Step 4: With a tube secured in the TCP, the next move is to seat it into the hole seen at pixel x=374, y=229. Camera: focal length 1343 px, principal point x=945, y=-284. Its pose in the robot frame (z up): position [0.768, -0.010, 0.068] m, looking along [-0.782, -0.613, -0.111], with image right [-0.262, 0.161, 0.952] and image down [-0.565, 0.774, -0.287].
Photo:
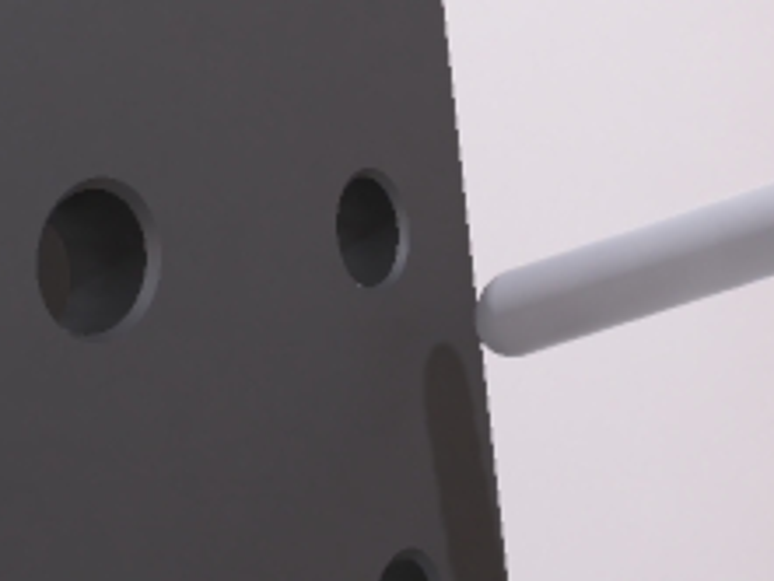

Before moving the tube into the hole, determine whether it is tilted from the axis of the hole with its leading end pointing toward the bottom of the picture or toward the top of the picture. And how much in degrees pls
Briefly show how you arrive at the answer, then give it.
Leading end at x=483, y=323
20 mm back along its center line: x=656, y=266
If it were straight, that would be at x=664, y=276
The difference has a component of 12.0 px toward the top of the picture
At about 10.55 px/mm, that's 12.0 / 10.55 = 1.1 mm
Its back end leans asin(1.1 / 20) = 3° that way, so its leading end points toward the bottom of the picture
Answer: 3° down

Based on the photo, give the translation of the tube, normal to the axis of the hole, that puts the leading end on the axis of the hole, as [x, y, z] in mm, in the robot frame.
[11.9, -7.7, 0.0]

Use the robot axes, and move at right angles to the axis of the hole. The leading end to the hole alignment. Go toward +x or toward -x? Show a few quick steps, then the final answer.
Move toward the bottom of the picture ≈ -11.5 mm, along [-0.36, 0.93, 0.00]
Move further from the camera ≈ -8.3 mm, along [-0.93, -0.36, 0.00]
x: -11.5 × -0.36 + -8.3 × -0.93 = 11.9 mm
Answer: +x

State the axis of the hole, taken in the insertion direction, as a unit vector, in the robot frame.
[0.00, 0.00, -1.00]

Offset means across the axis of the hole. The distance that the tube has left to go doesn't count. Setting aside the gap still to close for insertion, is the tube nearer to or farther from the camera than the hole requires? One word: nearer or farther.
farther

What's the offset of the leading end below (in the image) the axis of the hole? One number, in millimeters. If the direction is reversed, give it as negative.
+11.5

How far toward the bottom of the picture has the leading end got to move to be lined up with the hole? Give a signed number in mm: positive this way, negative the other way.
-11.5

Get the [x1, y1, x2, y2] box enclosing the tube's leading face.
[471, 303, 494, 343]

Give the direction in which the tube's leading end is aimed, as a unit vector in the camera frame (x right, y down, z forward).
[-0.92, 0.35, 0.15]

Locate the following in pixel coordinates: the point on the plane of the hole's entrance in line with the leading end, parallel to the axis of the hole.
x=435, y=335
